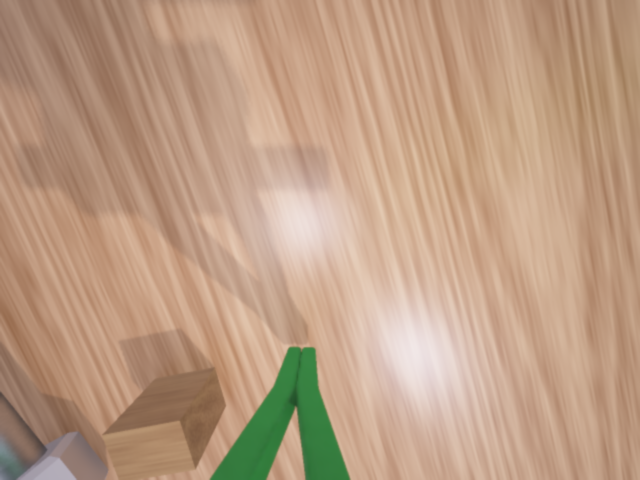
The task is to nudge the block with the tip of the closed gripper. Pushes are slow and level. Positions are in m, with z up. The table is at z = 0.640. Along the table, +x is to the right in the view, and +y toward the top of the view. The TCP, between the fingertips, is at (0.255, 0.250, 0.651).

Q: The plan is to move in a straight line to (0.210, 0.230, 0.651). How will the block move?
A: It slides along with almost no turn.
